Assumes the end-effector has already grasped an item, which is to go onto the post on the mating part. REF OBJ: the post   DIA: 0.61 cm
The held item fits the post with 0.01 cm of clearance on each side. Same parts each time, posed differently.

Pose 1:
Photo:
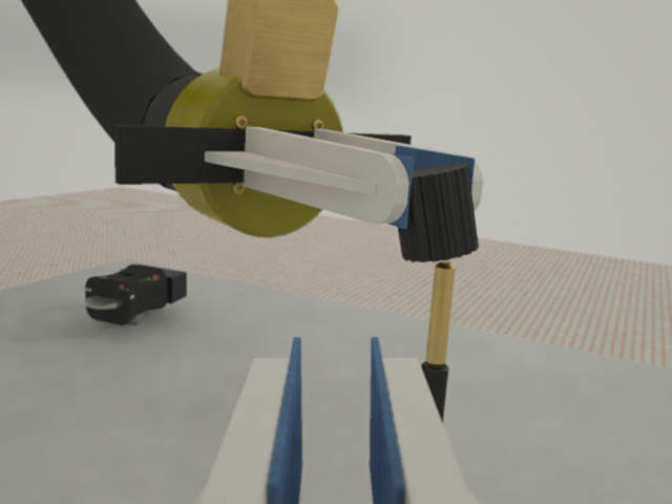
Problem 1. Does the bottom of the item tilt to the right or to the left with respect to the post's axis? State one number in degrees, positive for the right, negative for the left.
13

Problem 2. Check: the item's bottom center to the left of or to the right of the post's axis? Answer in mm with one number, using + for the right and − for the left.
-1.8
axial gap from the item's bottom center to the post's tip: 3.2 mm

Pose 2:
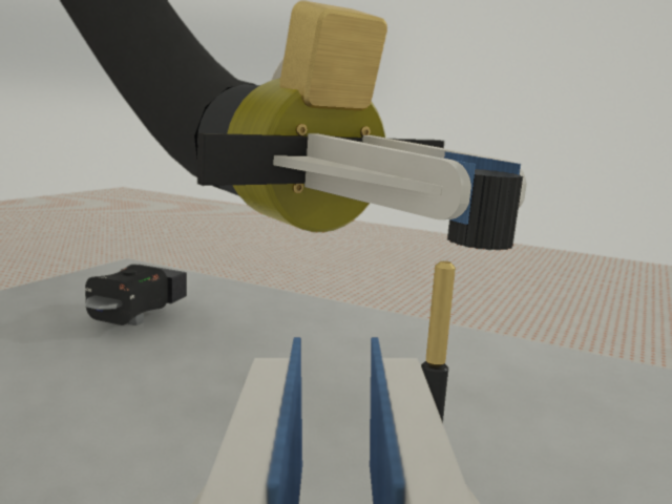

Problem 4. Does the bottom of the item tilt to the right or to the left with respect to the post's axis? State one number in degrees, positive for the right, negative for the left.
-1

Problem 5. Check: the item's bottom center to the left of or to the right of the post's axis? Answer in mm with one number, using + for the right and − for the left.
9.7

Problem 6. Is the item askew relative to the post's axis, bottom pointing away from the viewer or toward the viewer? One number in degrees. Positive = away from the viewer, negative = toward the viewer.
0
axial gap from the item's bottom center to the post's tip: 0.4 mm

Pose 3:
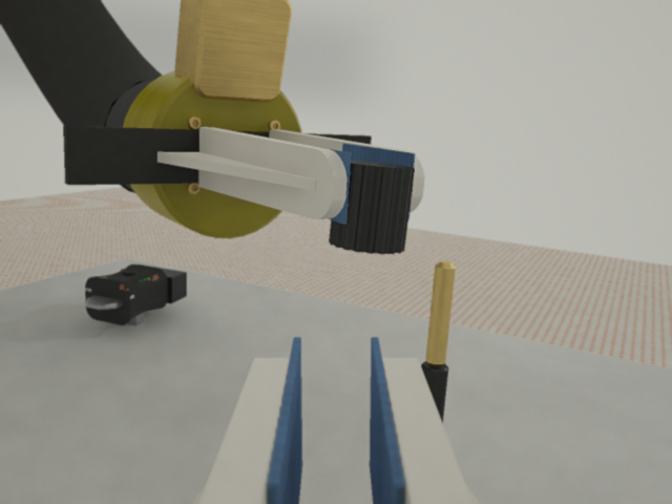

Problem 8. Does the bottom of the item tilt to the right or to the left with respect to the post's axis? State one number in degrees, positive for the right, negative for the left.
-2

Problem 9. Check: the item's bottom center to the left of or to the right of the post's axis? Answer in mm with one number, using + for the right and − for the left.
-23.0

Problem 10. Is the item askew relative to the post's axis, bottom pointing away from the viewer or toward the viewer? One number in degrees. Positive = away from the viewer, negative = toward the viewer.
-2
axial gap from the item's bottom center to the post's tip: 3.5 mm

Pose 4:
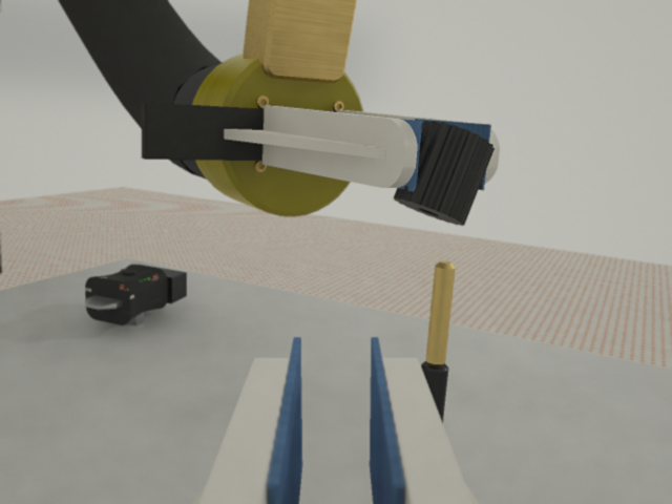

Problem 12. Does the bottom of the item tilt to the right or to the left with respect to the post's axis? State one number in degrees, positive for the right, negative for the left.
-16

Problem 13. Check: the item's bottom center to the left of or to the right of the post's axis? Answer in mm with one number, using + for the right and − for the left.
-6.3

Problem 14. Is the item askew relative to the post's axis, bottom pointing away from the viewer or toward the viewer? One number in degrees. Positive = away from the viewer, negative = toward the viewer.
-15
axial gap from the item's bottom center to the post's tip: 14.0 mm

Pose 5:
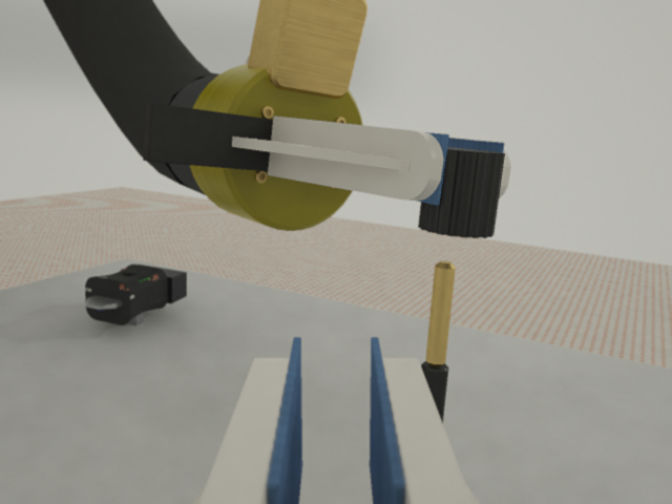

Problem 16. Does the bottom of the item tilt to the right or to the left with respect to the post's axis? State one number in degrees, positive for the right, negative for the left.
-1

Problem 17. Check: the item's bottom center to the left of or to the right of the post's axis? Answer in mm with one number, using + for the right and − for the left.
1.9

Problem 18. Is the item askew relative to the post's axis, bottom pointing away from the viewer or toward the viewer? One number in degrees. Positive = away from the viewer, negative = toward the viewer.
-1
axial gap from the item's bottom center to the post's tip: 8.8 mm

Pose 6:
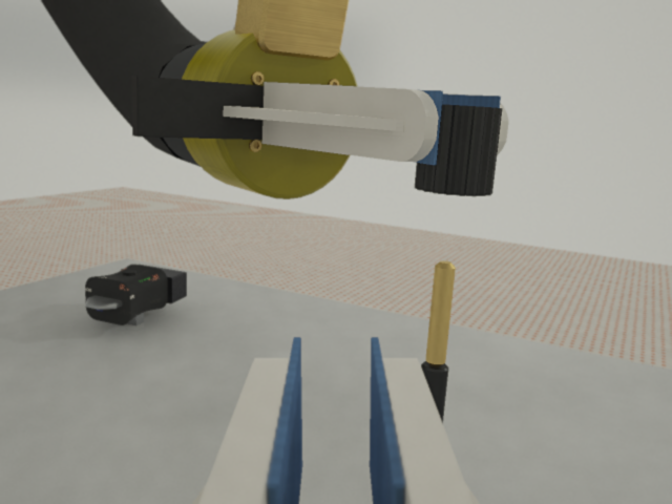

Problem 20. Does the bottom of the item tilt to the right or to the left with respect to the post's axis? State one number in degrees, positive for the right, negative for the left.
0

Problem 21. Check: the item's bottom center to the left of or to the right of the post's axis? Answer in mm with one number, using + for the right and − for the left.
0.0

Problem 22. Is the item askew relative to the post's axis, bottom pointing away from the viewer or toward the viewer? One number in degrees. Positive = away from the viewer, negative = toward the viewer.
0
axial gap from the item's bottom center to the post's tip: 20.8 mm

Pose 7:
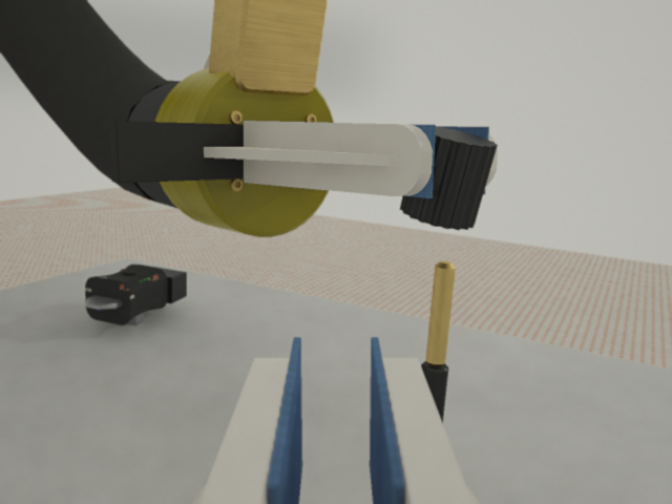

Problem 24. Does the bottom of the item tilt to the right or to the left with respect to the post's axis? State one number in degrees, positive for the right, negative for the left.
-9

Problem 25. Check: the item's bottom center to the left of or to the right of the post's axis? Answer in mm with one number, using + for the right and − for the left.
-3.8

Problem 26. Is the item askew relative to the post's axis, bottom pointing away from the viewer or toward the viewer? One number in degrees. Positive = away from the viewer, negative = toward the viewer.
6
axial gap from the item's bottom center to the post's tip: 13.1 mm

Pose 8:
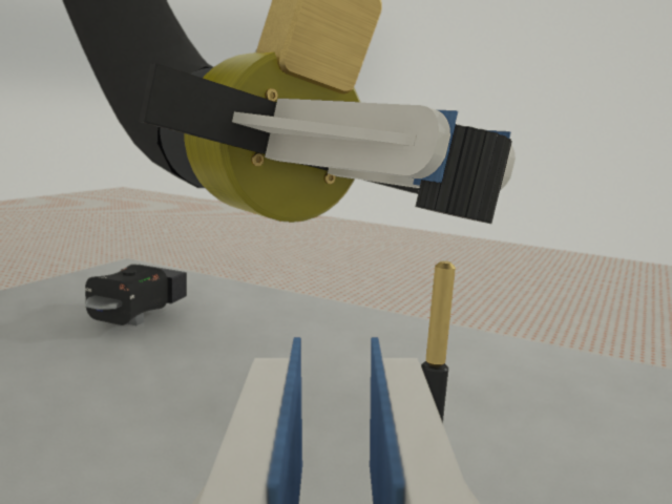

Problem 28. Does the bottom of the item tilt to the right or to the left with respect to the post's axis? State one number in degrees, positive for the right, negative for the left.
-8

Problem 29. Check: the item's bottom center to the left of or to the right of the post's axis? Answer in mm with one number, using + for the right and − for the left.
0.7

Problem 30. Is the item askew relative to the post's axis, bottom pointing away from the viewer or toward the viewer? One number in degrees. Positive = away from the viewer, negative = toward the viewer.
-10
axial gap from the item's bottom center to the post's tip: 14.2 mm
